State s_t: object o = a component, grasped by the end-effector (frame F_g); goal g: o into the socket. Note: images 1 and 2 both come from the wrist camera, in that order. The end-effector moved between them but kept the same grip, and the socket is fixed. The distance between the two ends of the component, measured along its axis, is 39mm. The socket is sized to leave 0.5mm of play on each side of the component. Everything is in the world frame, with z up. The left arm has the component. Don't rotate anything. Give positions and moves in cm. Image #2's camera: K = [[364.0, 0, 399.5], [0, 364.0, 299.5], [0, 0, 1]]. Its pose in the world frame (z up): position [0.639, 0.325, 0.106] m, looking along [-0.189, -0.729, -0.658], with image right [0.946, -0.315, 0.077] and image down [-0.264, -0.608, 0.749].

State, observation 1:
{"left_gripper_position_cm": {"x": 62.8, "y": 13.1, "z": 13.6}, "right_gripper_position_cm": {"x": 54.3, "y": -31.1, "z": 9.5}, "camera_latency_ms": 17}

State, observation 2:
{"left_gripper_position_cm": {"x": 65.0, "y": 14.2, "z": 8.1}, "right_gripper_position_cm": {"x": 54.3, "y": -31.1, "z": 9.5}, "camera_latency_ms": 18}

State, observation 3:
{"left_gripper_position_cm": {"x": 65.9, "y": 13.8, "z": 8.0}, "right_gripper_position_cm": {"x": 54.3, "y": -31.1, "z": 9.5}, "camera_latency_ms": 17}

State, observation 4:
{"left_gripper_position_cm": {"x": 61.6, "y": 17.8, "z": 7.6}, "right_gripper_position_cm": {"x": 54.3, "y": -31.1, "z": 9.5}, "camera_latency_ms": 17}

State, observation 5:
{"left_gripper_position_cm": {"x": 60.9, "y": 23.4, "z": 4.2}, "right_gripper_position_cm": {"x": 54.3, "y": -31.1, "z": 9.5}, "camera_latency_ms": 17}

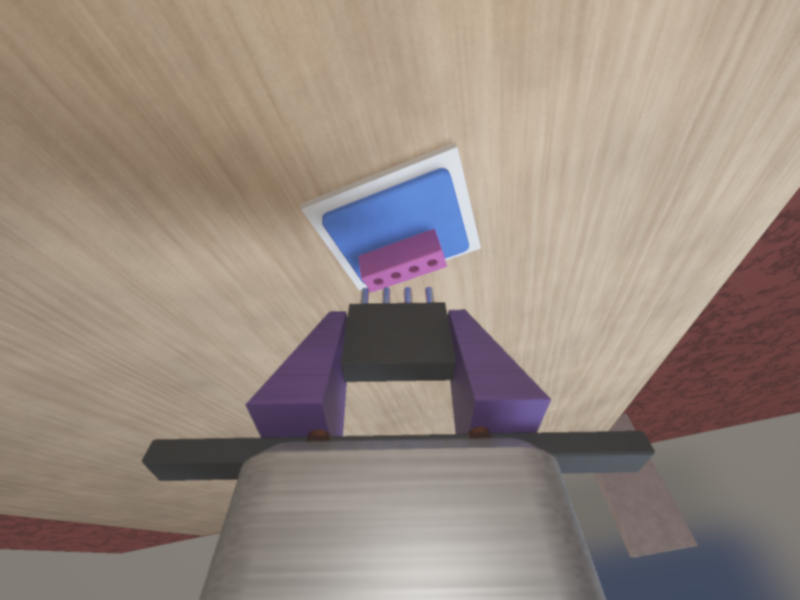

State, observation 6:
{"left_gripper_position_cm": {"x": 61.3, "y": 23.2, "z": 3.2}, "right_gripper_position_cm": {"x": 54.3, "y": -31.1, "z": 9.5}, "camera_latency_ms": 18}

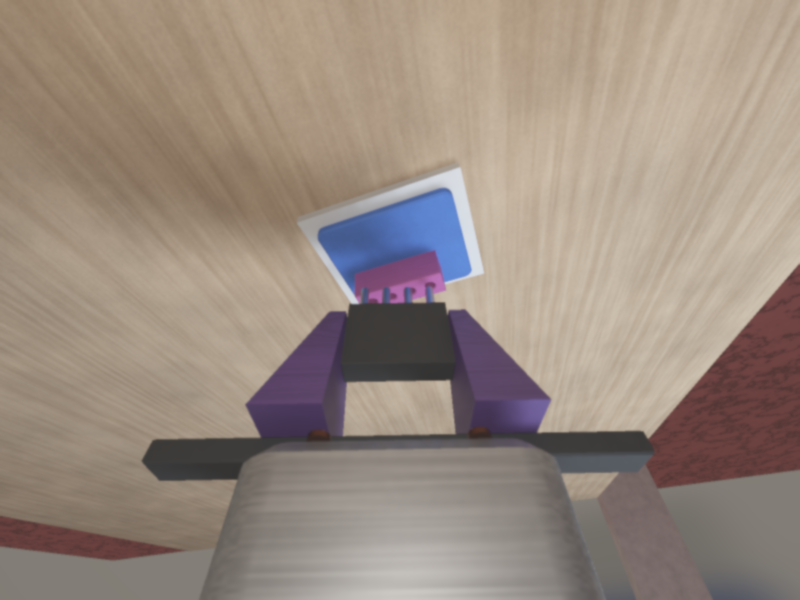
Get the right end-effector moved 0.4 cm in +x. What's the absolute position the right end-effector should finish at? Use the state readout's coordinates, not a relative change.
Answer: {"x": 54.7, "y": -31.1, "z": 9.5}
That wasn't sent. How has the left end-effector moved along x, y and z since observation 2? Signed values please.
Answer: {"x": -3.7, "y": 9.0, "z": -4.9}
